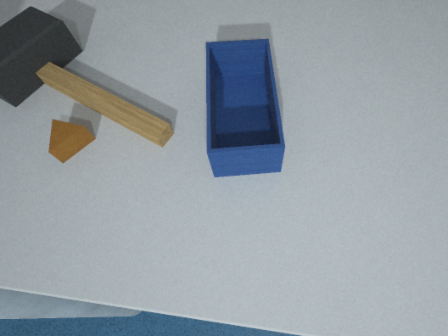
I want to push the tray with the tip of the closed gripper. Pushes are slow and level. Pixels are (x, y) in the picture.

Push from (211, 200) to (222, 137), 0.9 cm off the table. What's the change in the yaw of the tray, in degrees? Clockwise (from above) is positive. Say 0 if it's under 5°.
6

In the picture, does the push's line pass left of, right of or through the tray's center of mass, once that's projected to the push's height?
Left of it

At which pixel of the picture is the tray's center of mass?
(242, 108)

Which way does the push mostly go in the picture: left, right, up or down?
up
